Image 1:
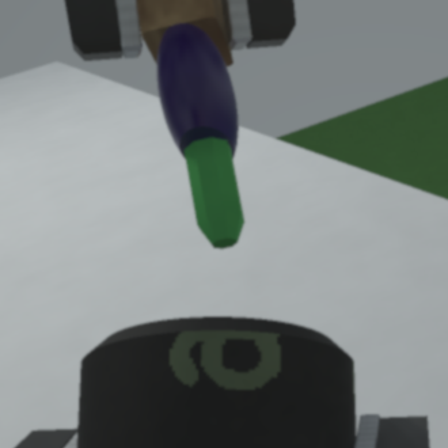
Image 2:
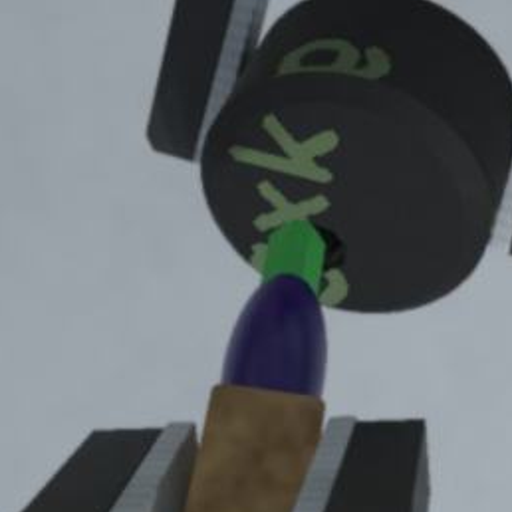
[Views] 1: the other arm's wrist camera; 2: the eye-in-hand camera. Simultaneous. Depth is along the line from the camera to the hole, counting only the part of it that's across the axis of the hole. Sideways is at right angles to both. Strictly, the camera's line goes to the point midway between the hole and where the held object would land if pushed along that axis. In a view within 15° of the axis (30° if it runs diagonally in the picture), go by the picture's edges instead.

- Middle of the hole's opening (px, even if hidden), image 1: [244, 361]
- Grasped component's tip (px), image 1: [224, 243]
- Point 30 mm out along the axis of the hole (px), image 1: [244, 131]
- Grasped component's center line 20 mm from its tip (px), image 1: [196, 87]
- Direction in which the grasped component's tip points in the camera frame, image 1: [0.21, 0.93, -0.29]
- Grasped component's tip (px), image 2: [299, 230]
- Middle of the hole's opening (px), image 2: [317, 248]
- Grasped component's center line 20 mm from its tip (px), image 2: [271, 389]
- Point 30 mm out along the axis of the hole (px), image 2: [221, 462]
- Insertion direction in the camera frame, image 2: [0.16, -0.62, 0.76]
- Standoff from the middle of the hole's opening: 11 mm
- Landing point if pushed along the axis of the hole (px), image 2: [330, 164]
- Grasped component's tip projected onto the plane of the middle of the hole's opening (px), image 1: [224, 336]
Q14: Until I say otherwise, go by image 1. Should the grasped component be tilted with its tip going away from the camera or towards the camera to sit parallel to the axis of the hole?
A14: Away
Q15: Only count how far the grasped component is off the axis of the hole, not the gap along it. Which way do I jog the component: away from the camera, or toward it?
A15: away
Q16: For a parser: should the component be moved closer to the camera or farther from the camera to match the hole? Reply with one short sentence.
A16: It should be moved farther from the camera.
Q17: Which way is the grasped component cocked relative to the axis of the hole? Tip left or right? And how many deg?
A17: 9.8 deg right
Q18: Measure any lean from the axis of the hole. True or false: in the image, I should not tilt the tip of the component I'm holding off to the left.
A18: False
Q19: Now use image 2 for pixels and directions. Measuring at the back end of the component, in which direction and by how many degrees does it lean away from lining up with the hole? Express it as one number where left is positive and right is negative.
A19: -9.9°
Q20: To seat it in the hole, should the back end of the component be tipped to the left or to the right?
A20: left
